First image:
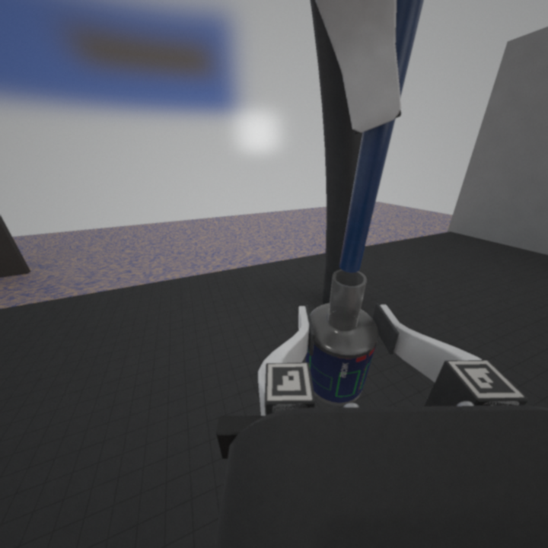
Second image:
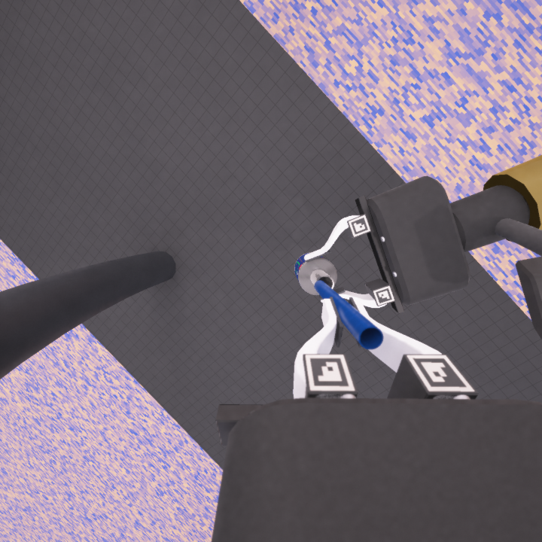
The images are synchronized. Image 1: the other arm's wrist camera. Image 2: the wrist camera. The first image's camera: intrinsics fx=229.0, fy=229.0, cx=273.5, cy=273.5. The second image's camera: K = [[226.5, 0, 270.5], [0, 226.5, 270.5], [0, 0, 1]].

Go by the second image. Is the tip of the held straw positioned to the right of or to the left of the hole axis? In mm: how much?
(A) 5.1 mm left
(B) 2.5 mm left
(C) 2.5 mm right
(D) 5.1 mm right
A

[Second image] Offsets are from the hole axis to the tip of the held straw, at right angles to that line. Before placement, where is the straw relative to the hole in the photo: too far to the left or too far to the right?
It's too far to the left.

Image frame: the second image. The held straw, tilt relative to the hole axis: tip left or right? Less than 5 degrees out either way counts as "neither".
neither

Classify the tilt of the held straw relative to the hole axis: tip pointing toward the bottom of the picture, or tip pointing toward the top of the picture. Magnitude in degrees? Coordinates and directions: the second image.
down, 2 degrees

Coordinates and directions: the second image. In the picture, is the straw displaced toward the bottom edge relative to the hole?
Yes

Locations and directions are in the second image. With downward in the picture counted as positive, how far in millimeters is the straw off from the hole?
+0.9 mm
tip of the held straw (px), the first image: x=349, y=267
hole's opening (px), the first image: x=349, y=277
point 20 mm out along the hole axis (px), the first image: x=354, y=242
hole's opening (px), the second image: x=324, y=284
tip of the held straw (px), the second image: x=319, y=286
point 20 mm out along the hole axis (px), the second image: x=330, y=289
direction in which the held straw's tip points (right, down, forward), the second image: [0.02, -0.13, 0.99]
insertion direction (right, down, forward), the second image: [0.02, -0.17, 0.99]
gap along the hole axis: 3.2 mm
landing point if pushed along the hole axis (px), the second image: x=319, y=285
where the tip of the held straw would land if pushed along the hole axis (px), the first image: x=348, y=272

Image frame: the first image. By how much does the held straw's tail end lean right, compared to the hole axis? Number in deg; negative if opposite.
2
